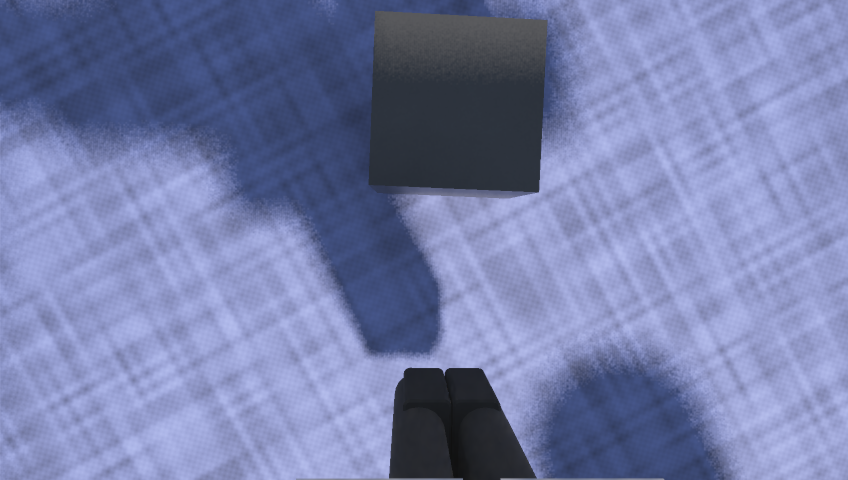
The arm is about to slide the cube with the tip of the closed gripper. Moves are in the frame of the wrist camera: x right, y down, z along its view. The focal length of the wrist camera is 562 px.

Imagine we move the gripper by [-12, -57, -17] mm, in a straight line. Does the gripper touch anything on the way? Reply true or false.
false

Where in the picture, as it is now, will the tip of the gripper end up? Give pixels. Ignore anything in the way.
[390, 186]

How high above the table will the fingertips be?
48 mm
